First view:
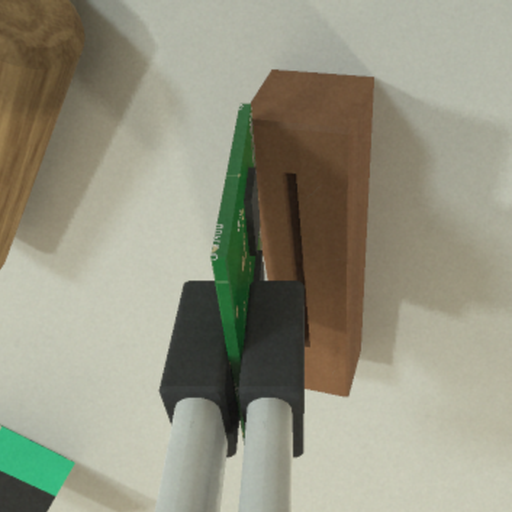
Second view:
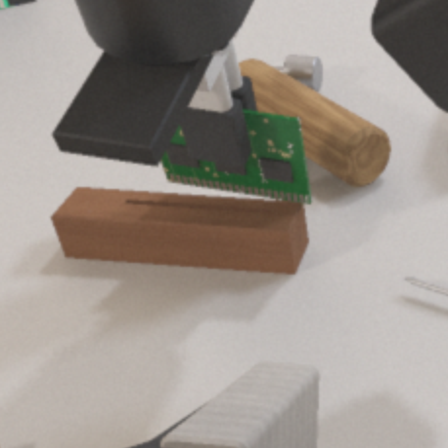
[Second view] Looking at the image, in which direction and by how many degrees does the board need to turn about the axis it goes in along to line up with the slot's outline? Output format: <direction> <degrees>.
counterclockwise 3

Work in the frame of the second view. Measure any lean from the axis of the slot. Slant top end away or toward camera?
away

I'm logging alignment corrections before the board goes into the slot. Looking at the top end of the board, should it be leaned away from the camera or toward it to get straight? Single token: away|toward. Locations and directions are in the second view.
away

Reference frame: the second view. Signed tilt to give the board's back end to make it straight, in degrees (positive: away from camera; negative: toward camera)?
+16°

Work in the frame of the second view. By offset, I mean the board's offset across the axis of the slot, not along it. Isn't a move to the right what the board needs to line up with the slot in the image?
No

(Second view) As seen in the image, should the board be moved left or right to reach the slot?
Left

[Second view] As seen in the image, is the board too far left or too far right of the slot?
Too far right

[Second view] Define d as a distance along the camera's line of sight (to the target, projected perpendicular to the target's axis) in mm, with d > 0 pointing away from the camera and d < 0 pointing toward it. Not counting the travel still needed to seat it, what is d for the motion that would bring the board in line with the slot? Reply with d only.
-0.9

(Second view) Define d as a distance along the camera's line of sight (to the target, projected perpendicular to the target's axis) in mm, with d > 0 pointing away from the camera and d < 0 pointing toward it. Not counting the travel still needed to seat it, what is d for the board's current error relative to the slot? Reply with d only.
0.9

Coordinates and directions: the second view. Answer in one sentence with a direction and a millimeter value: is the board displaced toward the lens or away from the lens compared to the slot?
It is displaced 0.9 mm away from the lens.

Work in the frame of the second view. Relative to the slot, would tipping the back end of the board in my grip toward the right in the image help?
Yes
